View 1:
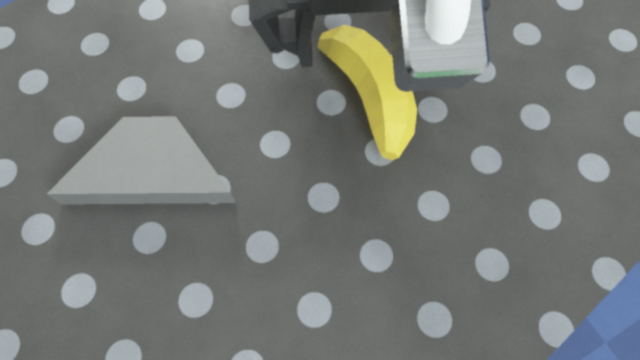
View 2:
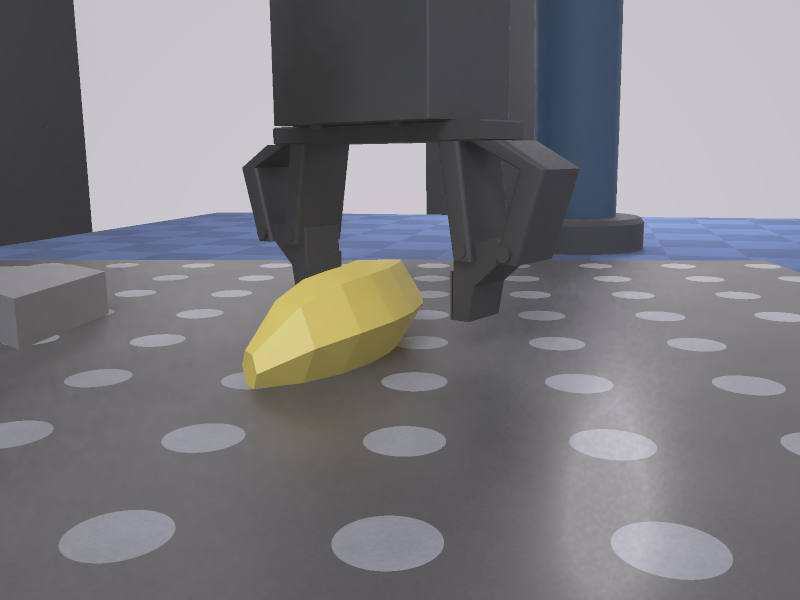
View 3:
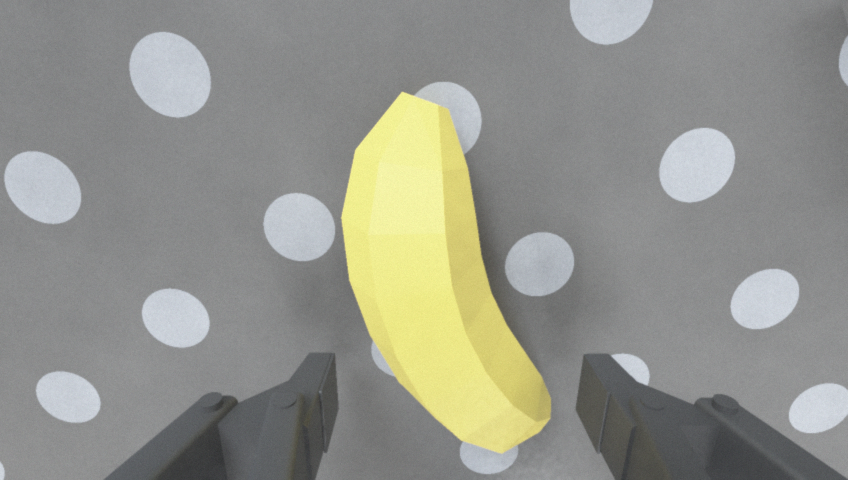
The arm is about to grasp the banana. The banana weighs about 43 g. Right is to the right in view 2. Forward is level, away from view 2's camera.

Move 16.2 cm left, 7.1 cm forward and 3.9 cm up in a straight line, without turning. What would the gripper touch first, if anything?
The banana
